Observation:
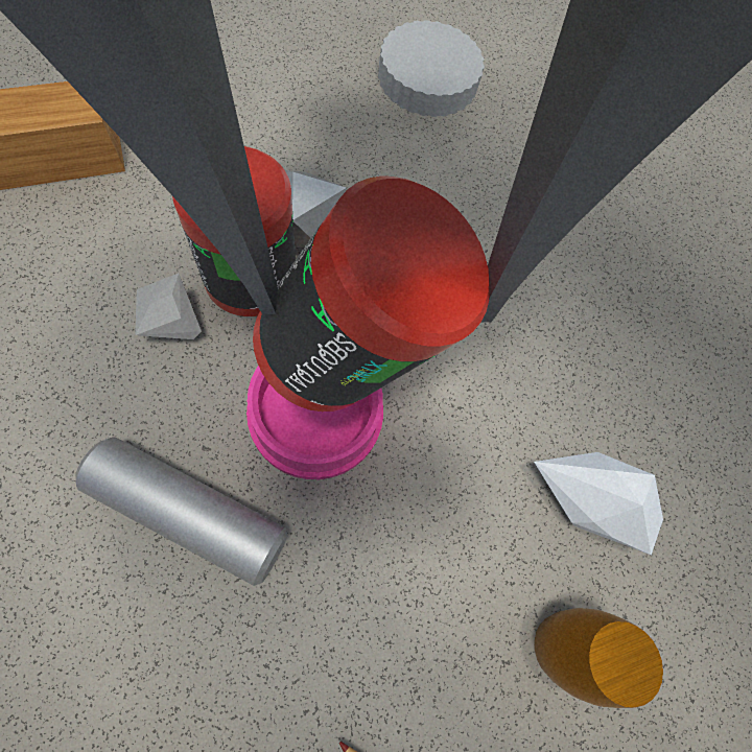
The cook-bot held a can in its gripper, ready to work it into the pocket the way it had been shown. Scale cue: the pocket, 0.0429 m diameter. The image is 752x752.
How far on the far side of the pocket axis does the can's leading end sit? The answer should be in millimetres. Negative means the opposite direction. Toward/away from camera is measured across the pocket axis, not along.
1.4
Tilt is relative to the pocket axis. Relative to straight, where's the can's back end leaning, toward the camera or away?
It's leaning toward the camera.
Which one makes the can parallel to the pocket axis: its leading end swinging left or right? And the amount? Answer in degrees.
Right, 21.7°
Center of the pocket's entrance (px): [316, 397]
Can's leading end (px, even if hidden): [316, 349]
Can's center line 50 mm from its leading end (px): [399, 273]
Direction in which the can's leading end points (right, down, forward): [-0.46, 0.30, 0.84]
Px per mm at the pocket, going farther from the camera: 2.5
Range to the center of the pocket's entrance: 19.9 cm
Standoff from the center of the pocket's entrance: 40.4 mm
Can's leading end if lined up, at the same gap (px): [316, 353]
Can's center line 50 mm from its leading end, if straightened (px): [316, 253]
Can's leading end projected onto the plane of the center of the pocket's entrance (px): [316, 393]
